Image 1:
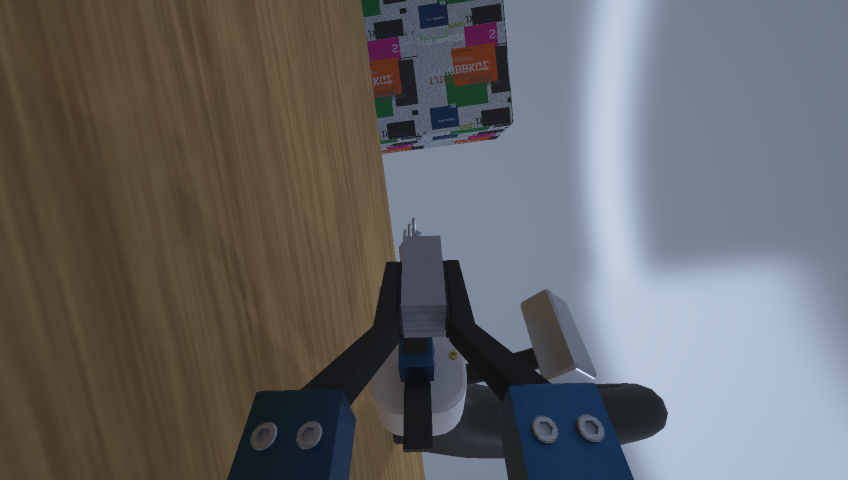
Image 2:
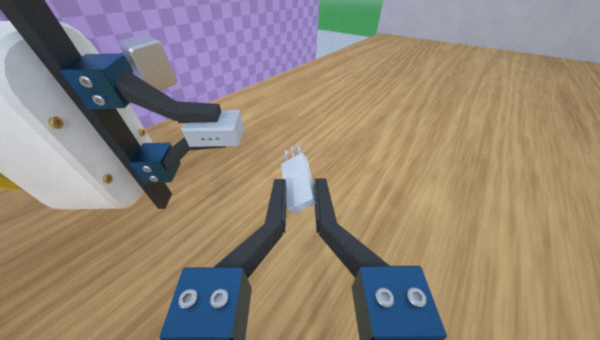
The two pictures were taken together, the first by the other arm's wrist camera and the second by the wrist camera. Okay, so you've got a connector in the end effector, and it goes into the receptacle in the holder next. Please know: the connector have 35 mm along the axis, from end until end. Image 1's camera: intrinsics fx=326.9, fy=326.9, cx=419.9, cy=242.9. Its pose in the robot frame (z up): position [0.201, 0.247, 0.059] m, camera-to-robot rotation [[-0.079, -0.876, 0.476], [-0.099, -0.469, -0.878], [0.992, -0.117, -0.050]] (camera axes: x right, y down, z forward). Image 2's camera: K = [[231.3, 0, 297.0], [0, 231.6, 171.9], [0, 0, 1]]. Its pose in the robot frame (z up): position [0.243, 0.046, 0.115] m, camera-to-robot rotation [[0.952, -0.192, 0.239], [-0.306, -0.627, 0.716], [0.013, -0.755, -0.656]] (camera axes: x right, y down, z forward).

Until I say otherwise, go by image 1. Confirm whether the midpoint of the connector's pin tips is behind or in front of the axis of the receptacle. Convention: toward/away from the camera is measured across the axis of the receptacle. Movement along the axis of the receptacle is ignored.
behind
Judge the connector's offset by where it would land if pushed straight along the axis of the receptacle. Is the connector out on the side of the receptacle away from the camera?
Yes
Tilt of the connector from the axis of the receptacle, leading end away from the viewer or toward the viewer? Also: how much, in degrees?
8 degrees toward
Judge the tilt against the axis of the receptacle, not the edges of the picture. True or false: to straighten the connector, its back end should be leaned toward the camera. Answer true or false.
true
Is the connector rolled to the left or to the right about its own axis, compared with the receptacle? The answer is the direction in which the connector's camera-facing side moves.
left
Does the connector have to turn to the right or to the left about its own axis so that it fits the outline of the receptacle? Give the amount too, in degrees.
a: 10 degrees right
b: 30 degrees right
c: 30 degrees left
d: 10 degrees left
b
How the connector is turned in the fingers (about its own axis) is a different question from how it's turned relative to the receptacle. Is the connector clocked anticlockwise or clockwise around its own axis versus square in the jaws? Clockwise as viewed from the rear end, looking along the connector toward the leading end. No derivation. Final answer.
anticlockwise
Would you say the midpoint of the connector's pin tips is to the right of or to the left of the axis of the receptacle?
left
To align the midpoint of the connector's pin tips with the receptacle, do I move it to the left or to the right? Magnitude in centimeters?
0.28 cm right
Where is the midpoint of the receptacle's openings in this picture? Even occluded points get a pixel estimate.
[421, 302]
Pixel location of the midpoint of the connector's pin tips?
[409, 224]
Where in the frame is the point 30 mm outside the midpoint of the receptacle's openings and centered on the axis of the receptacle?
[423, 350]
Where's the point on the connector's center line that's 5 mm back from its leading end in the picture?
[409, 232]
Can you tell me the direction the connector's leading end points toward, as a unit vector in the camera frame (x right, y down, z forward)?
[-0.01, -0.62, -0.79]
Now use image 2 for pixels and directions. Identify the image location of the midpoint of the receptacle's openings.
[210, 139]
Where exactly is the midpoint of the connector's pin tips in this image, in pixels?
[291, 147]
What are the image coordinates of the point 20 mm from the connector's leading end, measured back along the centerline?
[297, 177]
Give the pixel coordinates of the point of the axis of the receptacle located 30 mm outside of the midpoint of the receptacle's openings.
[190, 187]
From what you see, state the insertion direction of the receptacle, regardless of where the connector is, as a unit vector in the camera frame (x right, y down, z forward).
[0.00, -0.73, 0.69]
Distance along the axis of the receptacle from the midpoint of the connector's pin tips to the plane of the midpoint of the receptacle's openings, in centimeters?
0.21 cm
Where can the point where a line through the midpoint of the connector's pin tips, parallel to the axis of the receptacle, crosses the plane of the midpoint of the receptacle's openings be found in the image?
[291, 145]
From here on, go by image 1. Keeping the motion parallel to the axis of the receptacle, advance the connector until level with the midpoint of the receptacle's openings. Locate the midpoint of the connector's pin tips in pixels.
[409, 220]
